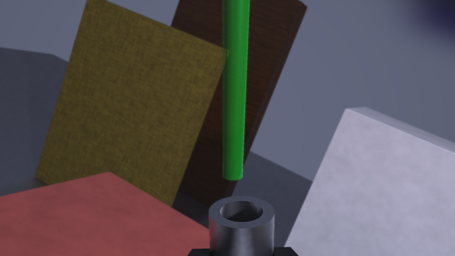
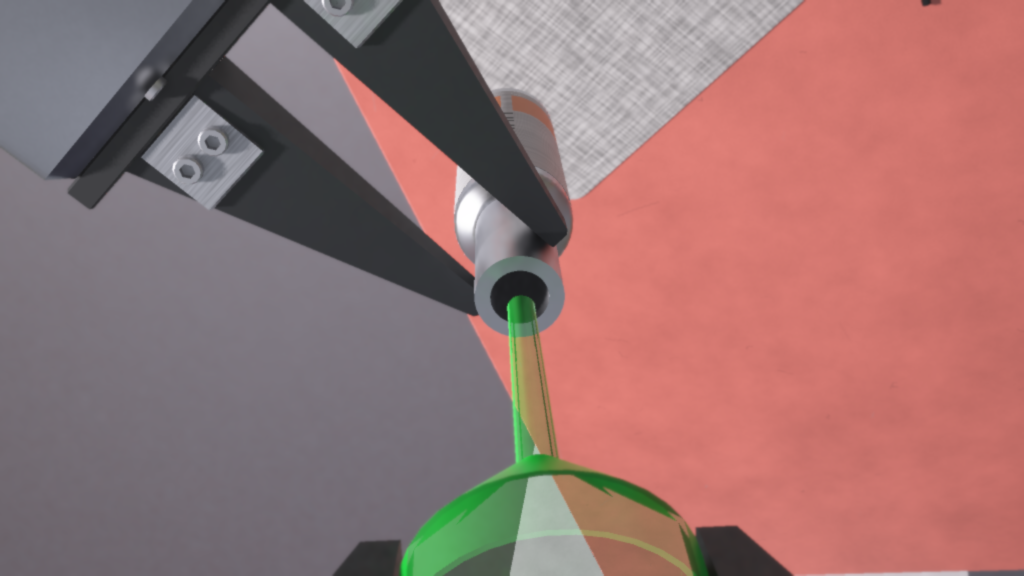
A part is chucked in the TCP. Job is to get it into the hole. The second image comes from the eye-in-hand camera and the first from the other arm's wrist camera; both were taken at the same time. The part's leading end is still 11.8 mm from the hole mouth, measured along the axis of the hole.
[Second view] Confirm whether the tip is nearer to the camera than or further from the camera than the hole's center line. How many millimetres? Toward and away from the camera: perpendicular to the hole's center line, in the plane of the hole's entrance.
nearer, 3.7 mm
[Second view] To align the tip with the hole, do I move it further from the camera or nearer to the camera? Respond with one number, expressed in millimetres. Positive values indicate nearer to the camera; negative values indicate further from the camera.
-3.7
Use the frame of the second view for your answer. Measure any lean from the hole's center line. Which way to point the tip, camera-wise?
Away from the camera.
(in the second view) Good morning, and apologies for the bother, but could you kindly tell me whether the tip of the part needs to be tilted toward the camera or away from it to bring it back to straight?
Away
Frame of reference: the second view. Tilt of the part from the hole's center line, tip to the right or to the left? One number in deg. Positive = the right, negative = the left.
-1
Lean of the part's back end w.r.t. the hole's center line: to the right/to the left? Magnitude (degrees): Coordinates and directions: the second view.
right, 1 degree
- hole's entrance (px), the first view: (241,211)
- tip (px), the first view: (232,176)
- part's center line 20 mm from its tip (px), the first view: (234,103)
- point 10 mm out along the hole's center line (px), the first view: (241,178)
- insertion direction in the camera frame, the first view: [0.01, 0.95, 0.31]
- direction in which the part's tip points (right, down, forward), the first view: [-0.02, 0.97, 0.26]
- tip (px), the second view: (521,307)
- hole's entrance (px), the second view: (519,297)
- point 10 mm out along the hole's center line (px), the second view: (521,320)
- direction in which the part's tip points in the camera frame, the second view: [-0.05, -0.48, 0.88]
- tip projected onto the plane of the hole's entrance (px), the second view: (519,281)
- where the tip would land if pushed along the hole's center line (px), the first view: (232,216)
